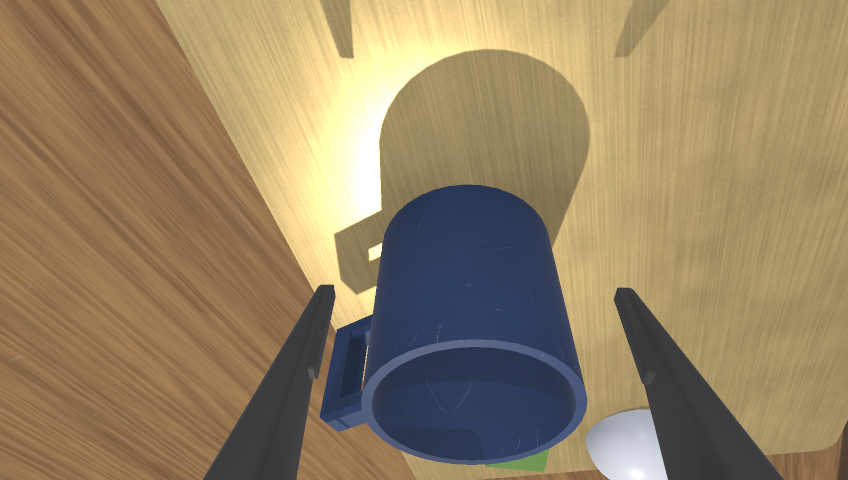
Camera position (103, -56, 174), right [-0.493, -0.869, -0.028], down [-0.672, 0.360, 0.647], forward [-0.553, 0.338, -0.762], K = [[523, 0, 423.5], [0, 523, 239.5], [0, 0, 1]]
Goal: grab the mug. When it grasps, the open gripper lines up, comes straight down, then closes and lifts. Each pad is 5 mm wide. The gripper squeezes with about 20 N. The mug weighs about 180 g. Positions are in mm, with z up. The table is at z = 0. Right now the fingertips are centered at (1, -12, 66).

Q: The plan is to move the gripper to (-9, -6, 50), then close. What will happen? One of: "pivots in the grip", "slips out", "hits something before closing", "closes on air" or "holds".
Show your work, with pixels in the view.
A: Open fingertips: (345, 276) and (592, 279)
Their height above the table: 50 mm
Way in: clear.
The fingers overlap it by 29 mm from their tips.
They meet a corner or a slope.
That's too steep for friction to hold.
Answer: slips out
